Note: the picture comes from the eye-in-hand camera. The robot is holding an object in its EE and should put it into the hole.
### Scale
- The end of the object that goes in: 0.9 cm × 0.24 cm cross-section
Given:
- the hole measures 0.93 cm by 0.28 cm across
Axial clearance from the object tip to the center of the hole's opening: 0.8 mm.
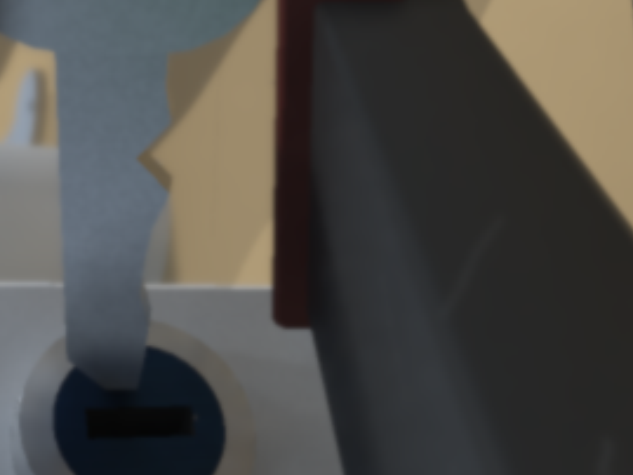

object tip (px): (123, 379)
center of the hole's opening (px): (140, 422)
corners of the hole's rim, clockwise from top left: (84, 408), (191, 406), (196, 436), (87, 439)
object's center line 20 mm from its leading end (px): (118, 176)
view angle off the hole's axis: 35 deg
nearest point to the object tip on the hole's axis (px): (143, 416)
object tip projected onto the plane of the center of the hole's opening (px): (120, 384)
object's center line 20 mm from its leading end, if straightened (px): (190, 228)
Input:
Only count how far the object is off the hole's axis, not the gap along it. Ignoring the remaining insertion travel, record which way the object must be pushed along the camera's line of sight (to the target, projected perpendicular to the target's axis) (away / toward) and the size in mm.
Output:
Toward, 2.4 mm
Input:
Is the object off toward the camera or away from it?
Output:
away
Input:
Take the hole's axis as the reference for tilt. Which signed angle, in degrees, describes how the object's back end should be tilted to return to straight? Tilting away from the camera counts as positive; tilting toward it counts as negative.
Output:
-10°
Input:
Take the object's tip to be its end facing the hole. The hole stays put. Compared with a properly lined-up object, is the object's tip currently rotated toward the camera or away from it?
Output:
The tip is rotated 10° toward the camera.
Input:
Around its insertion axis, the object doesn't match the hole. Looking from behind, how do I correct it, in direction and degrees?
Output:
Counter-clockwise by 15°
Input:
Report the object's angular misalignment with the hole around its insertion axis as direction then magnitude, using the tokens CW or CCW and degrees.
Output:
CW 15
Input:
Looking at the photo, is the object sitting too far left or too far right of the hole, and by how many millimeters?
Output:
Too far left, 2.9 mm
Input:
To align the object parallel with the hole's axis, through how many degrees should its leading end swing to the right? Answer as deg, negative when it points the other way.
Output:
-21
